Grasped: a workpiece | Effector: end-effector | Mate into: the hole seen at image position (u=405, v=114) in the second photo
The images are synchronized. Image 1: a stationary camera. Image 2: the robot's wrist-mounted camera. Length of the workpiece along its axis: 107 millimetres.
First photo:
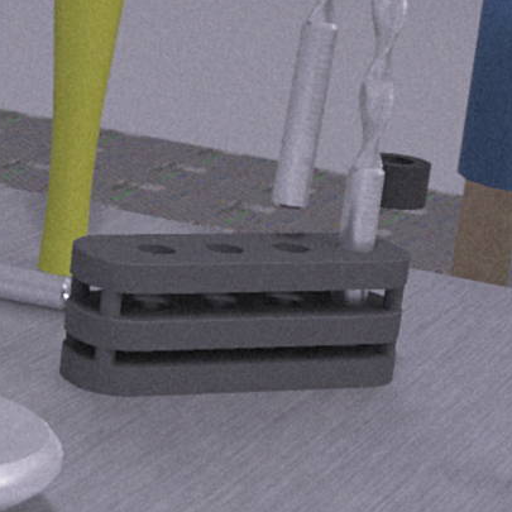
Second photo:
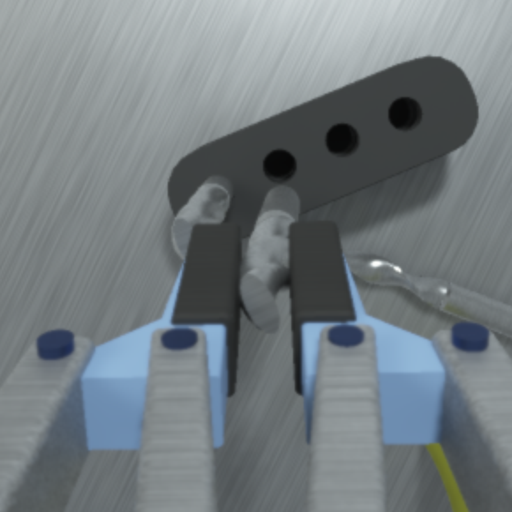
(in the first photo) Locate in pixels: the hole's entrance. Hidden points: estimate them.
[156, 249]
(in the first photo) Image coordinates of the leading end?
[289, 205]
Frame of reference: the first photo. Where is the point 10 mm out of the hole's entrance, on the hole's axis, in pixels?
[160, 210]
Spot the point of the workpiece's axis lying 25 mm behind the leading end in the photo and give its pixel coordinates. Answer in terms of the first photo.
[305, 110]
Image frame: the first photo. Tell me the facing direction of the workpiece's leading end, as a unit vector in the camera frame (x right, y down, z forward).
[-0.14, 0.94, 0.31]
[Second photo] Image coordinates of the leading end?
[282, 202]
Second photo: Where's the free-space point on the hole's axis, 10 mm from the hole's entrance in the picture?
[411, 114]
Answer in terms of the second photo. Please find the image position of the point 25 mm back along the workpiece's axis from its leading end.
[279, 216]
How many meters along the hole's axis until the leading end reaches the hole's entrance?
0.009 m
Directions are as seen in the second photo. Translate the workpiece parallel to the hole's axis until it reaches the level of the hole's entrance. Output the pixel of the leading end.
[281, 198]
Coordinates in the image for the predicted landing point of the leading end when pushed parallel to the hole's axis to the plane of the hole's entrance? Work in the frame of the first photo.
[284, 239]
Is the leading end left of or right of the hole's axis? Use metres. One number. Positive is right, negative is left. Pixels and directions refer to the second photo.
-0.035
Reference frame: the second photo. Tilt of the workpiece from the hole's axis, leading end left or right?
right
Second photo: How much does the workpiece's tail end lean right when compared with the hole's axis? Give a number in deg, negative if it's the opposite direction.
-2
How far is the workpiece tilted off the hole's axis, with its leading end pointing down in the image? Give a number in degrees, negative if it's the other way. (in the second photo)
-1
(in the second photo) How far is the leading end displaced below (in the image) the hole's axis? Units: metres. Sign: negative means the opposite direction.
0.024
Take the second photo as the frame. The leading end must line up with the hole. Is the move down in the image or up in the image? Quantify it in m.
0.024 m up
